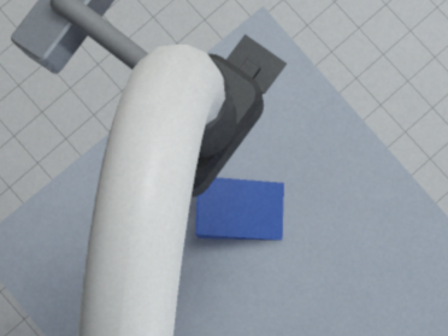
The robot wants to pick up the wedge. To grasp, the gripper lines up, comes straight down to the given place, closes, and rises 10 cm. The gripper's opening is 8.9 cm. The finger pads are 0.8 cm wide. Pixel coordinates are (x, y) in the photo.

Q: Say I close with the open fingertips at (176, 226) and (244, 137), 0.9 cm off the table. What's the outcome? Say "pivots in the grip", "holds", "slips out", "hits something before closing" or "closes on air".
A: slips out
